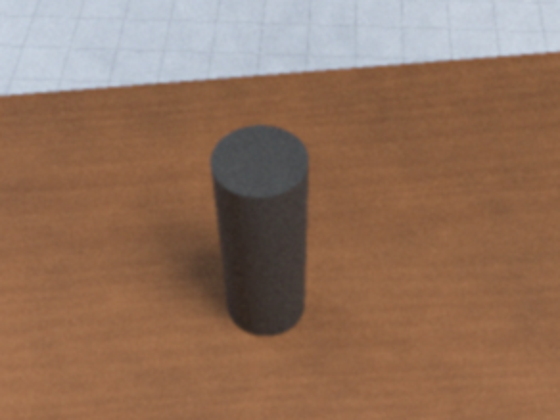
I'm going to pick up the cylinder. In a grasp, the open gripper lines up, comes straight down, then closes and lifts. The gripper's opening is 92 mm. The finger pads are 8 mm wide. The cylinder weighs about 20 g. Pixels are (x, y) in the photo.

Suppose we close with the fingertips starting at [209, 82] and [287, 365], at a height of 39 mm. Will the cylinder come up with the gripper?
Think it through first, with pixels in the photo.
Way in: clear.
The fingers overlap it by 18 mm from their tips.
Width at the pads: 22 mm
Once gripped, the pads press on it head-on.
Weight: about 20 g
Center of mass: [263, 240], 4 mm horizontally from the middle of where it's gripped
The pads can hold that.
Answer: Yes.
